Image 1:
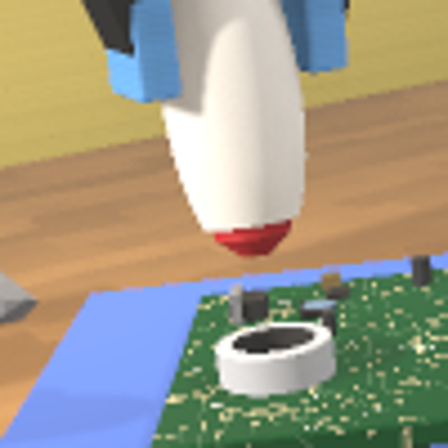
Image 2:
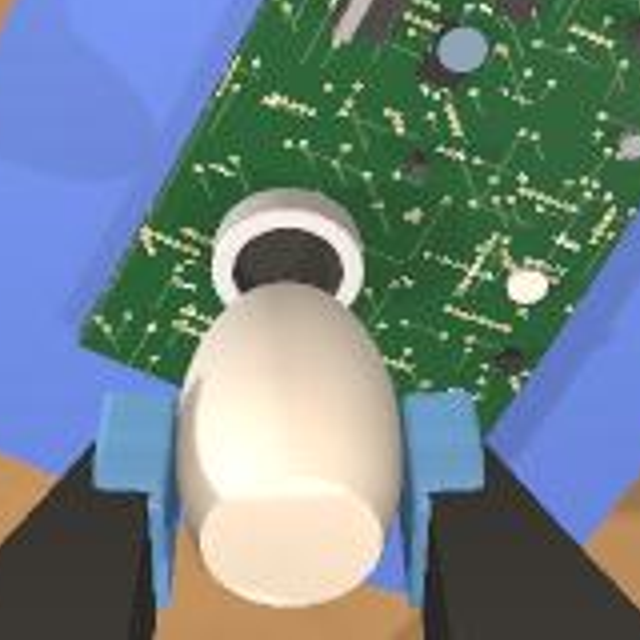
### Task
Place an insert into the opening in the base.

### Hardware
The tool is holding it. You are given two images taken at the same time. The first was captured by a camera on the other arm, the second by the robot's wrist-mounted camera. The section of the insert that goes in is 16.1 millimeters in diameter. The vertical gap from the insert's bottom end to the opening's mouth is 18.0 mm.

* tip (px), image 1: [256, 254]
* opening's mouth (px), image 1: [273, 339]
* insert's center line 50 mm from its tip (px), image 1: [217, 8]
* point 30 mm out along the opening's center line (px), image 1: [254, 198]
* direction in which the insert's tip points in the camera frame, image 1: [0.15, 0.97, 0.18]
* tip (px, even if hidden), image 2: [286, 319]
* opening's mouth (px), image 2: [288, 273]
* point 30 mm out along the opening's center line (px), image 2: [287, 376]
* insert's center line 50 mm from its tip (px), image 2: [290, 505]
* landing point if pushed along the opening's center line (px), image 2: [286, 261]
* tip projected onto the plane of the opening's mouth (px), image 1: [267, 337]
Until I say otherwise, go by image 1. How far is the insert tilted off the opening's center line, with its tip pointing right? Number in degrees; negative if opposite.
1
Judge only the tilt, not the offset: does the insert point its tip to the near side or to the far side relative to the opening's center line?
near side
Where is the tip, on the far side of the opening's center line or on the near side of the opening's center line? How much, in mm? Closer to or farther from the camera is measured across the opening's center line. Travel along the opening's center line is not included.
far side, 2.1 mm
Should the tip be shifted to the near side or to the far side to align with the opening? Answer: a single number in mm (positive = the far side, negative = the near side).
-2.1
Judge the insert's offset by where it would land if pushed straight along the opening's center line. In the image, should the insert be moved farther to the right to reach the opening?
Yes
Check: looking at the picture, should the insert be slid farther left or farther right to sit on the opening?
Farther right
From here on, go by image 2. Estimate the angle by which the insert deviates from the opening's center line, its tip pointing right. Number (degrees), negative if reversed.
-1
